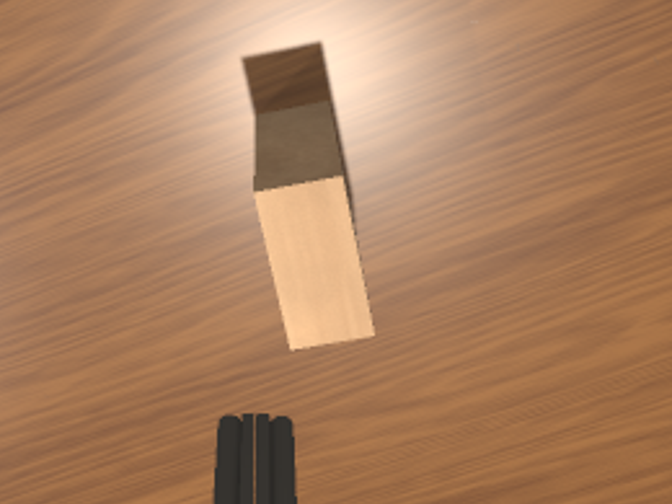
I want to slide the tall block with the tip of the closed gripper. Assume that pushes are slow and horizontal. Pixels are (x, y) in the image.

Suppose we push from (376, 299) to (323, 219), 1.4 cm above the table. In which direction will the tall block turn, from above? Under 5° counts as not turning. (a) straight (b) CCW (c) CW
a
